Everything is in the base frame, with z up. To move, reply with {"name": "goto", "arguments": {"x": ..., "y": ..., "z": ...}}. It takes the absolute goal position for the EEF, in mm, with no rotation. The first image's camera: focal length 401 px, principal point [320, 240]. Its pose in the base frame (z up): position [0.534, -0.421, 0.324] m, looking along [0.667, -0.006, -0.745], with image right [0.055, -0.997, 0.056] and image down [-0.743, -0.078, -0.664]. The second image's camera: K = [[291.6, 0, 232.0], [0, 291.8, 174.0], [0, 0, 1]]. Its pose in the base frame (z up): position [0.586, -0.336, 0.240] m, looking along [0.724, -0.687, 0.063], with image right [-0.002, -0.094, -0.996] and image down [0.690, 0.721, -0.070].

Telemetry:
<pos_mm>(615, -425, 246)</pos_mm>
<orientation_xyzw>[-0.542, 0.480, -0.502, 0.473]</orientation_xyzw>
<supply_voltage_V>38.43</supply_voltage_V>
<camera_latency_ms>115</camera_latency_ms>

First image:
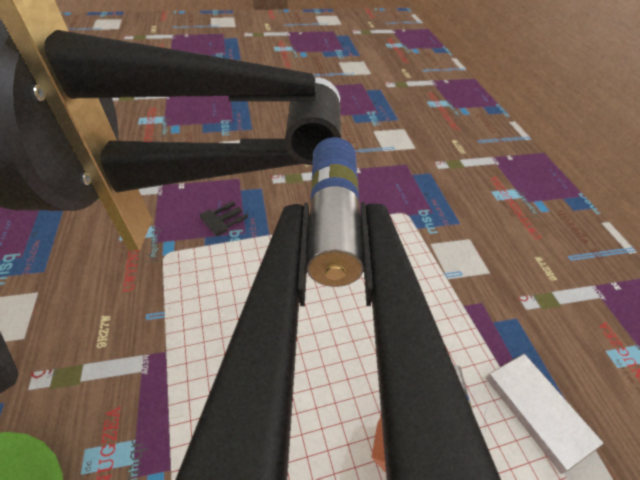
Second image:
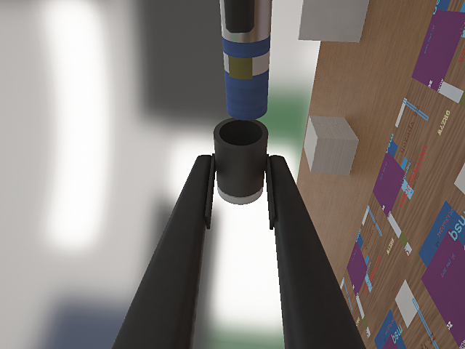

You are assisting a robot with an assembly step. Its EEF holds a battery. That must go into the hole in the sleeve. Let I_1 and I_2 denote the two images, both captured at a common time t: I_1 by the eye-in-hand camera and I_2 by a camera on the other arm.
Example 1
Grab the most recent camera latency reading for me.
115 ms

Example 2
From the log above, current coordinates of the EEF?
(615, -425, 246)

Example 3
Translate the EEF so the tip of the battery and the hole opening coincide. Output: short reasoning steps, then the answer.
Now at (615, -425, 246)
Move by (4, 7, 2)
x: 615 + 4 = 619
y: -425 + 7 = -418
z: 246 + 2 = 248
Final answer: {"name": "goto", "arguments": {"x": 619, "y": -418, "z": 248}}

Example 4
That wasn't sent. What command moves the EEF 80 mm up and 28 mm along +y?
{"name": "goto", "arguments": {"x": 615, "y": -397, "z": 326}}
